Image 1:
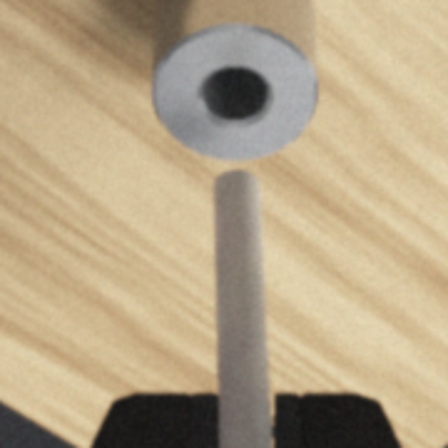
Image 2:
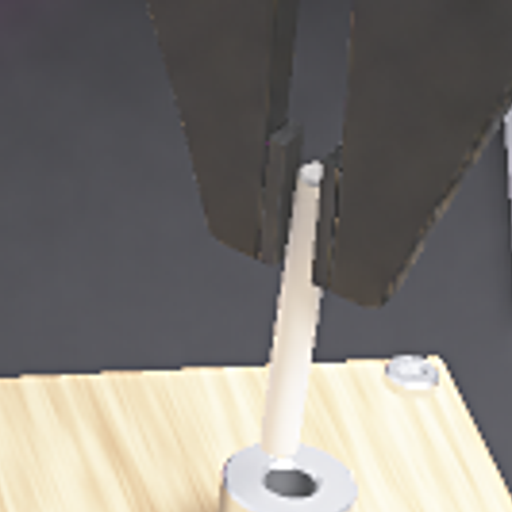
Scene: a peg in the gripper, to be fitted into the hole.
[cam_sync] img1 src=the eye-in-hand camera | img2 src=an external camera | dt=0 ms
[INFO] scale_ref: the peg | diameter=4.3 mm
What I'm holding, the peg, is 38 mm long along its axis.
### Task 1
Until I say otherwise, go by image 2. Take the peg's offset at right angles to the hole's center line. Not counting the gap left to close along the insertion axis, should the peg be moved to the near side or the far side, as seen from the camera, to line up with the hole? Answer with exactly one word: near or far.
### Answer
far
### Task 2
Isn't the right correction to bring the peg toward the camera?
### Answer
No
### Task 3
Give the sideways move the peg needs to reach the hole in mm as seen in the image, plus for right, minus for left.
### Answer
+1.8 mm
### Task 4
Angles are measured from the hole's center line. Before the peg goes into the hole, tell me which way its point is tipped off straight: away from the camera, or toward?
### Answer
Away
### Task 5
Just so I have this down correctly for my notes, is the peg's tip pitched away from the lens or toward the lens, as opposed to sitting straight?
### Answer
Away
